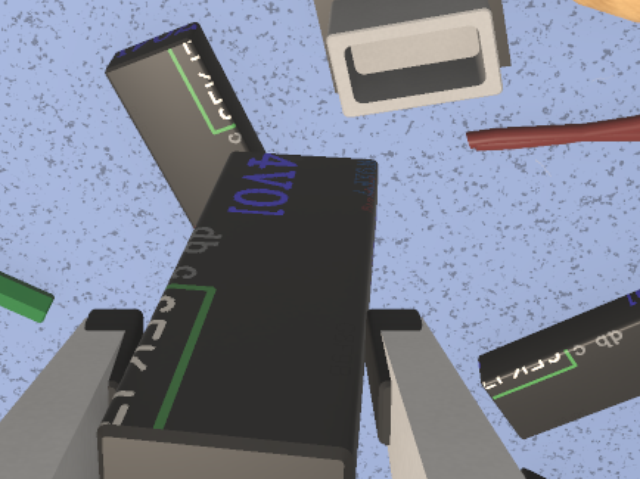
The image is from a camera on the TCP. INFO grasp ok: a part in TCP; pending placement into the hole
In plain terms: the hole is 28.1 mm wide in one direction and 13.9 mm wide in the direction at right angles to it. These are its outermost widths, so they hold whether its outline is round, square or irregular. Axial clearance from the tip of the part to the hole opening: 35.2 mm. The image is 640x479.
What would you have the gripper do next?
Tilt the part's rear end 2° right and 8° away from the camera, pivoting on its tip. Twist it 12° counterclockwise, as seen from its rear end. Move the part 20.8 mm right and 7.9 mm towards the camera. Then slide it straight in.
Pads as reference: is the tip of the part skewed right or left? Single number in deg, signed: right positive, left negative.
8
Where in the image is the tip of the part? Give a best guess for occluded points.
[303, 185]
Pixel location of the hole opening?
[414, 65]
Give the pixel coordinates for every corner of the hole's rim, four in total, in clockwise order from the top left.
[342, 47], [477, 24], [487, 84], [355, 104]
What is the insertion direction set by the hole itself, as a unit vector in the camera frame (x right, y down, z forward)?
[0.10, -0.41, 0.91]
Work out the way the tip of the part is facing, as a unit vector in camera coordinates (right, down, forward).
[0.14, -0.27, 0.95]
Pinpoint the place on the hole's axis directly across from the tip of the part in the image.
[421, 153]
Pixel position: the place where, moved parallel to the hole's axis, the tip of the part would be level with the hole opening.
[315, 94]
